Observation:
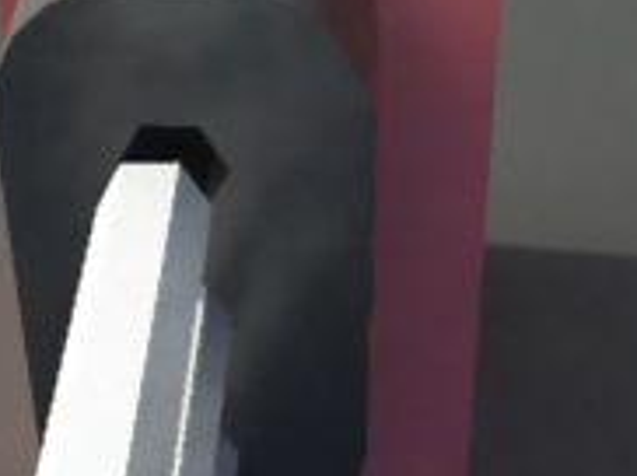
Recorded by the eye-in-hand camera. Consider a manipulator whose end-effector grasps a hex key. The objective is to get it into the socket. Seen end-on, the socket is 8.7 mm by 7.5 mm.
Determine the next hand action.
Swing the hex key's tail end 5° away from the camera, pivoting on its tip. Turn it 3° clockwise, as seen from its tail end. Shift the hex key 0.7 mm right and 2.7 mm away from the camera. Then slide it straight in.
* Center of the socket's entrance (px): [172, 168]
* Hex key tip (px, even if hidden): [156, 204]
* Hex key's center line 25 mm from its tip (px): [117, 413]
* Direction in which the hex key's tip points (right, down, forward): [0.00, -0.66, 0.75]
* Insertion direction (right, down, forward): [0.02, -0.72, 0.69]
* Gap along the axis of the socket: 8.7 mm
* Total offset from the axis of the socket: 2.8 mm
